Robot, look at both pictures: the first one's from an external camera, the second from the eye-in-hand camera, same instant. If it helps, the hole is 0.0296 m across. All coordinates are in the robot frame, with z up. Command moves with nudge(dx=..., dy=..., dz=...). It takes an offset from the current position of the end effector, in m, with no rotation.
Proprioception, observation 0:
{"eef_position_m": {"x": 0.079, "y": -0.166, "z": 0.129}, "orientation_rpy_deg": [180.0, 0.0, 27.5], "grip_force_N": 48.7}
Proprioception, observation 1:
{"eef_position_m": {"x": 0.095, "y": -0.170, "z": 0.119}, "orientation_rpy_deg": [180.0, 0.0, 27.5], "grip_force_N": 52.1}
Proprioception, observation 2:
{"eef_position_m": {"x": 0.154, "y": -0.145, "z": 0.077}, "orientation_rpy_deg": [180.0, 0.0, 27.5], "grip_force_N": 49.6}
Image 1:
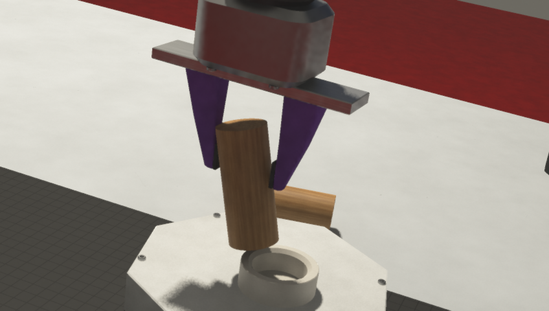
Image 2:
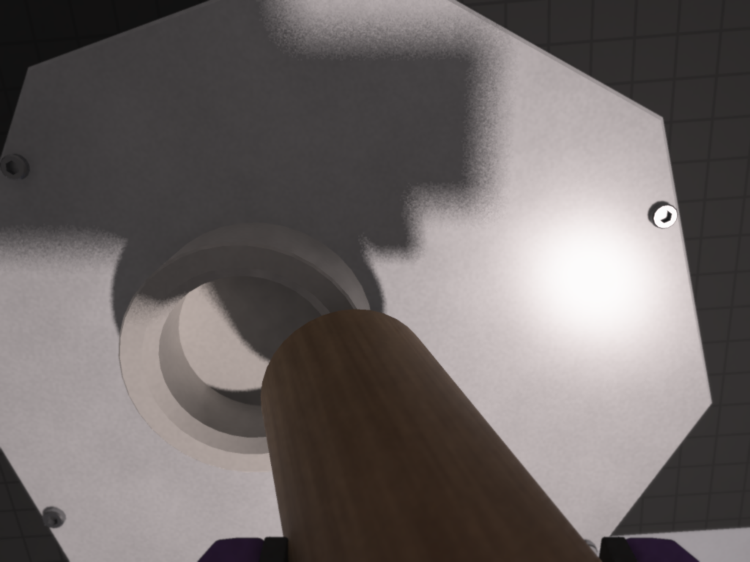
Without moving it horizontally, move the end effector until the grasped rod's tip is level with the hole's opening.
nudge(dx=0.000, dy=0.000, dz=-0.007)
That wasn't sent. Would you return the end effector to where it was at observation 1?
nudge(dx=-0.059, dy=-0.025, dz=0.042)
